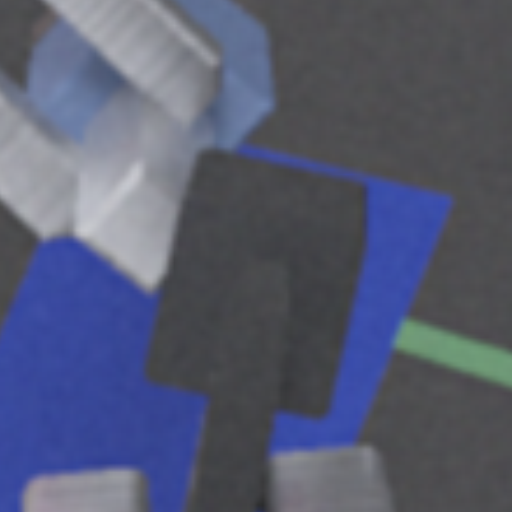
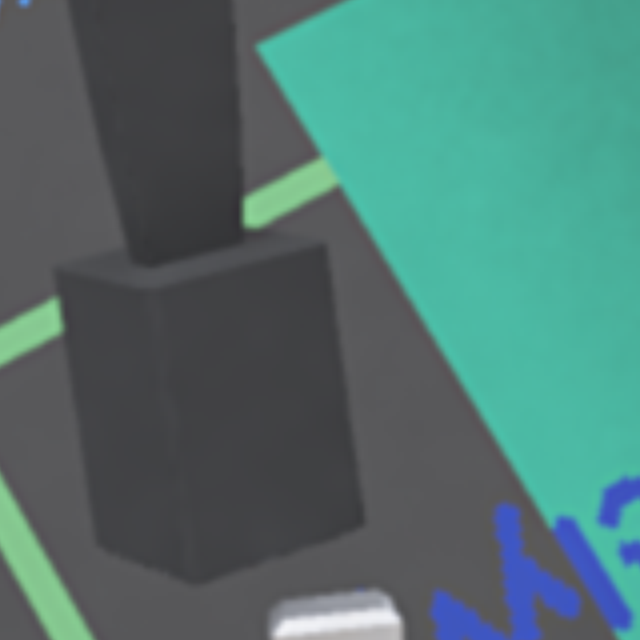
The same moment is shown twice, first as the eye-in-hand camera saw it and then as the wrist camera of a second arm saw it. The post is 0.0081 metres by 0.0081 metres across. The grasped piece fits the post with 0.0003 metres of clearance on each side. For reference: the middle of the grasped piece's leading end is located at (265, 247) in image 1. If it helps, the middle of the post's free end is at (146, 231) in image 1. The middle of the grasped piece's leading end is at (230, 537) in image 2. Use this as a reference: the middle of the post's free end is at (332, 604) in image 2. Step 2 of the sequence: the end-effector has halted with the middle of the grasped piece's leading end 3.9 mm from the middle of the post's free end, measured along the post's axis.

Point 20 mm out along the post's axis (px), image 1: (145, 327)
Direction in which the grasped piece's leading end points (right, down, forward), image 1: [0.00, -0.02, 1.00]
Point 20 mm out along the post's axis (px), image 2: (304, 299)
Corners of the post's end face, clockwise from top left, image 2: (279, 601), (377, 590), (386, 608), (284, 620)
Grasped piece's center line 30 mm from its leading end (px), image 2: (166, 103)
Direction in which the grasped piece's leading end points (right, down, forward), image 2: [0.12, 0.98, 0.16]
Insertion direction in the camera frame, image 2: [0.09, 1.00, 0.01]
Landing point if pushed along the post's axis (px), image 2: (235, 595)
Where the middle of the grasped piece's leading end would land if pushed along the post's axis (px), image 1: (264, 230)
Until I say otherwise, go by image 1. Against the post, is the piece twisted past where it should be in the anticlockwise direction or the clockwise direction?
anticlockwise
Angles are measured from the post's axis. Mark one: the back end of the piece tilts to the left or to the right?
left
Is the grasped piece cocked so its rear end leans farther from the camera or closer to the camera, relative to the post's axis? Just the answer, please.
Closer
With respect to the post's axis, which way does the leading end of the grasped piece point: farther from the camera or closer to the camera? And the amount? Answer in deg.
Farther, 8°
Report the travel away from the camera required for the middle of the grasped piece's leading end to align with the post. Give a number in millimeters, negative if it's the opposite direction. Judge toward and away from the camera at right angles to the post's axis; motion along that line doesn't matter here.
0
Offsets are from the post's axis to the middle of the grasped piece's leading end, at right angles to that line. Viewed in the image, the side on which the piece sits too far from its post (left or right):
Right
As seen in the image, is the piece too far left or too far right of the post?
Too far right
